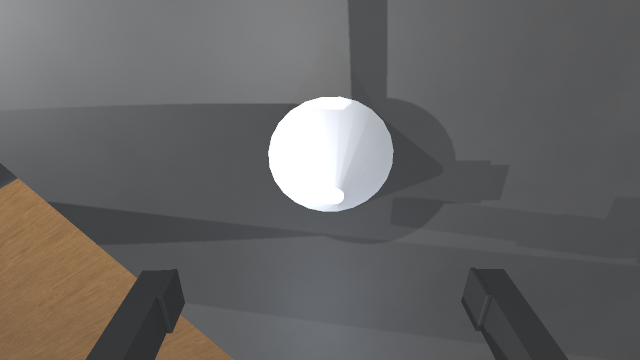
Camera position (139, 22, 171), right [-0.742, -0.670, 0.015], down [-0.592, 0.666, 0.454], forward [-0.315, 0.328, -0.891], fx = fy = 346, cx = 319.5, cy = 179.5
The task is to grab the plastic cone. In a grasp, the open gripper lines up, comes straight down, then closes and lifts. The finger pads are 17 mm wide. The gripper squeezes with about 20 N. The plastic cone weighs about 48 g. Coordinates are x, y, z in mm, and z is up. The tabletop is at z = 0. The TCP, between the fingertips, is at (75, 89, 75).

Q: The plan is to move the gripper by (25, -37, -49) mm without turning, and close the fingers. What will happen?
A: The fingers miss it, and close on air.

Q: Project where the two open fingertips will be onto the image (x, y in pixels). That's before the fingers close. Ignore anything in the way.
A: (215, 127) and (454, 128)
